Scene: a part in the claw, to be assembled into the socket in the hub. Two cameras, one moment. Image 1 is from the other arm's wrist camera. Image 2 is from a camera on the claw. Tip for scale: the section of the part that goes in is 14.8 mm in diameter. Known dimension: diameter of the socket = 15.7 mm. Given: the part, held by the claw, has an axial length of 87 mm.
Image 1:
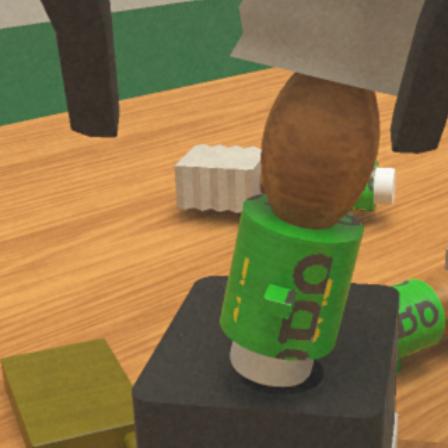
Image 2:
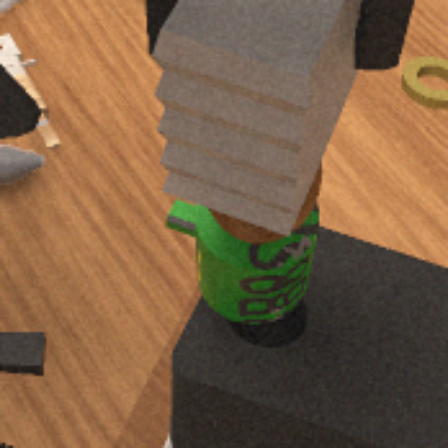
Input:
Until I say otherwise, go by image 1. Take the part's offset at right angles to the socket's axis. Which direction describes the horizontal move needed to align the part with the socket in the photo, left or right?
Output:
Right
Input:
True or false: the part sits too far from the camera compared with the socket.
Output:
False
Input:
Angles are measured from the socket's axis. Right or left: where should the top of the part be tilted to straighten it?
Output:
left
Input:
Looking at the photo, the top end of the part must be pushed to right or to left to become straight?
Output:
left
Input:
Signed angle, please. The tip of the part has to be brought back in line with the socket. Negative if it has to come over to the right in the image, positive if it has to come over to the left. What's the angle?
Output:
-12°
